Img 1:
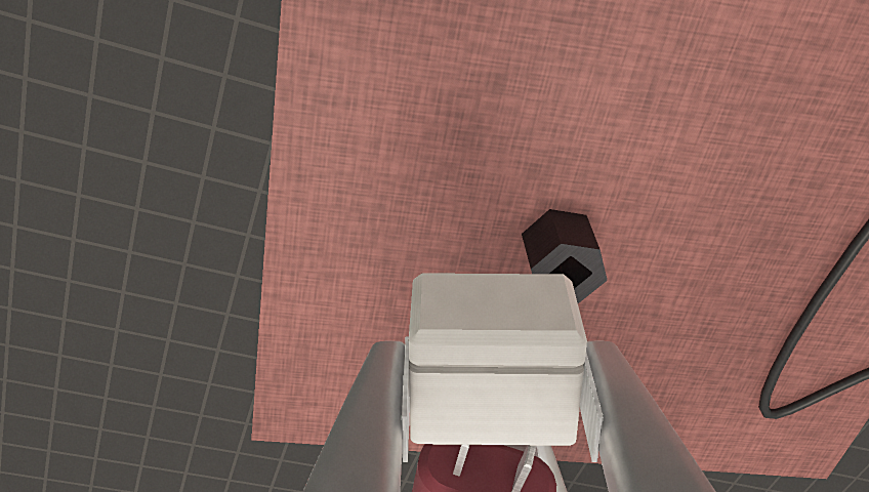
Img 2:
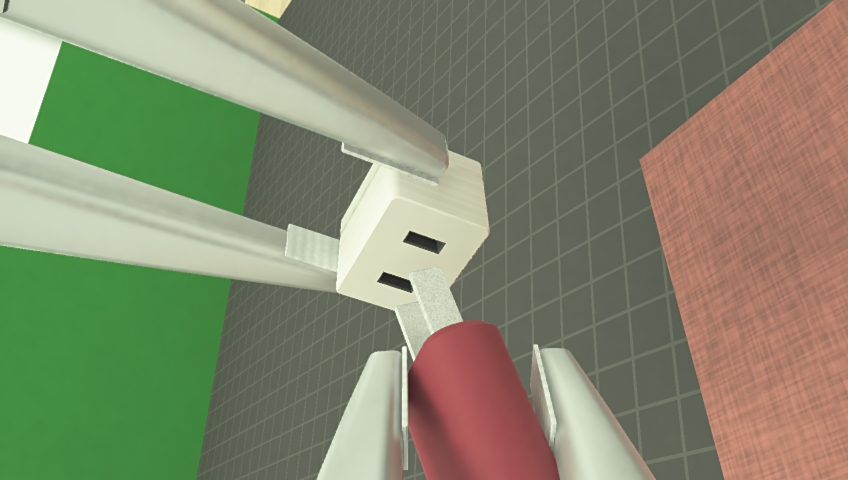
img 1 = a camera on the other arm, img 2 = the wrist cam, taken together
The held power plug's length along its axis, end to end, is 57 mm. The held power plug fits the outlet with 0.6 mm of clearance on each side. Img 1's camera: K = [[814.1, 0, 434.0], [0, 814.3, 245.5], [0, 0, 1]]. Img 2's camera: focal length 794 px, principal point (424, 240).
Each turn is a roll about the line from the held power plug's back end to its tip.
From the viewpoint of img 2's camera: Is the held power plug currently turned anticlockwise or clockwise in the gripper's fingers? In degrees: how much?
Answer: 14° clockwise

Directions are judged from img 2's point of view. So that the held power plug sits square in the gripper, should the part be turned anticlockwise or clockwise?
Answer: anticlockwise

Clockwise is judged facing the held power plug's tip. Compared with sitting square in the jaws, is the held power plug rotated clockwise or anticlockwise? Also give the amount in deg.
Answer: 14° anticlockwise

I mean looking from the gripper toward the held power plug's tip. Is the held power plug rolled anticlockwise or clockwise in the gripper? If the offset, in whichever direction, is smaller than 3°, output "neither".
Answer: clockwise
